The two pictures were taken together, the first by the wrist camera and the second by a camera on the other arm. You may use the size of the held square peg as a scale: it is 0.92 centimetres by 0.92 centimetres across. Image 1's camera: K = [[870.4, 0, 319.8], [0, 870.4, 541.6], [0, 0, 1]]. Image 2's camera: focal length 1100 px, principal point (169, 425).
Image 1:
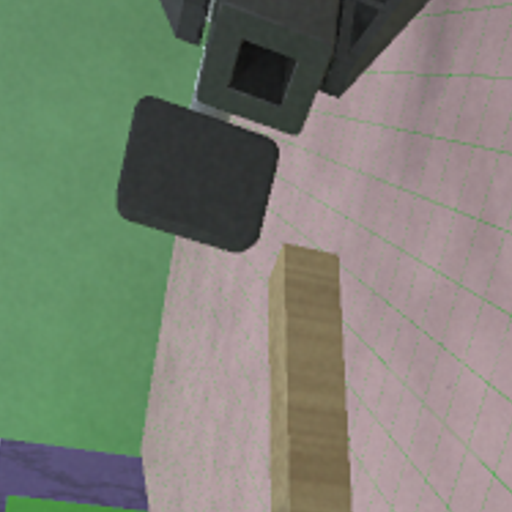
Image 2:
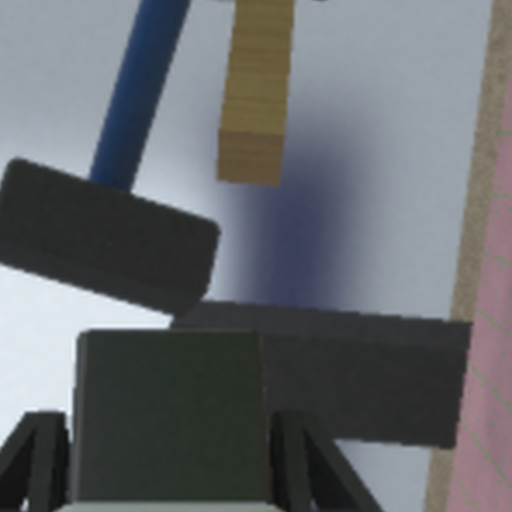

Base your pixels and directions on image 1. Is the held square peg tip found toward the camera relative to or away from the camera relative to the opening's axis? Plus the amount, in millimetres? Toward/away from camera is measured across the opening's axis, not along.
away, 2.1 mm
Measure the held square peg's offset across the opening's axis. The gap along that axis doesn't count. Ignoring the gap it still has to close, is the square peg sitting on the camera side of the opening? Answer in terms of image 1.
No
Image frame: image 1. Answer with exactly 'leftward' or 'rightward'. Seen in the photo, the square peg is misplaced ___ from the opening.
rightward
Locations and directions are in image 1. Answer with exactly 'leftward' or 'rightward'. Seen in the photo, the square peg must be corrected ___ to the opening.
leftward
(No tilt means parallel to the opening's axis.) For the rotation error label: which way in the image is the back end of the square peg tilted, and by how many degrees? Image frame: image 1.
Right, 6°
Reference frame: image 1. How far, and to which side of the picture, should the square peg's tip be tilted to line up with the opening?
6° to the right
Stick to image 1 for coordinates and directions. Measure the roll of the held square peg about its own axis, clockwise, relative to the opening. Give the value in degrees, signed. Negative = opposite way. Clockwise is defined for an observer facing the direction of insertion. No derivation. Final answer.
-1
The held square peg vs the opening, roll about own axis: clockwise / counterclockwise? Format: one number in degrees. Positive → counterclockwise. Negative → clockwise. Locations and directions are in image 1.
1
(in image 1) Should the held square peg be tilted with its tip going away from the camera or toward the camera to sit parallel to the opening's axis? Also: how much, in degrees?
away, 1°
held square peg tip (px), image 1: (302, 267)
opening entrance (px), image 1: (262, 75)
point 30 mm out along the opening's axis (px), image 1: (243, 197)
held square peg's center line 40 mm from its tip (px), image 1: (309, 485)
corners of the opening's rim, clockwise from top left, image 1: (242, 40), (297, 61), (280, 107), (228, 88)
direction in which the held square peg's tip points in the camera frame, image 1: [-0.03, -0.91, 0.40]
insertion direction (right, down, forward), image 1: [0.08, -0.90, 0.43]
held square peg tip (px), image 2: (249, 158)
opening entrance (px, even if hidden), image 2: (169, 385)
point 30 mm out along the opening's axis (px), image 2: (169, 211)
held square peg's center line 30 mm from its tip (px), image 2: (262, 35)
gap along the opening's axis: 40.8 mm
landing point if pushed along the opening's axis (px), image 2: (264, 385)
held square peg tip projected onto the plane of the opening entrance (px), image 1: (321, 96)
